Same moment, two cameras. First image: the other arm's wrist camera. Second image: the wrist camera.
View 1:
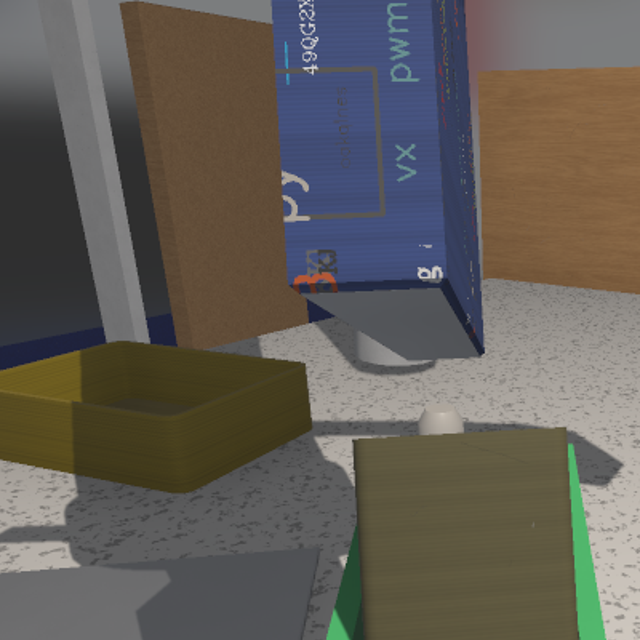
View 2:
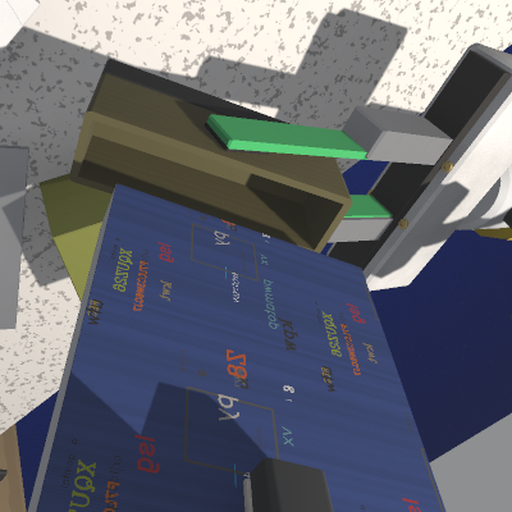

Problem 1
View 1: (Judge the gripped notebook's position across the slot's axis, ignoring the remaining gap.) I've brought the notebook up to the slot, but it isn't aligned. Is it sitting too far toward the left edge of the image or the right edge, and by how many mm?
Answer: The left edge, 8.4 mm

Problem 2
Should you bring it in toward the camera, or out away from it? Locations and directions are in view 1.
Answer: Out away from it

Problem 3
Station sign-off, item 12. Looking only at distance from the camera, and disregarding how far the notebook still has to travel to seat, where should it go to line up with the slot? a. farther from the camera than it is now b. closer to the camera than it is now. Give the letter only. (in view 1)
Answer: a
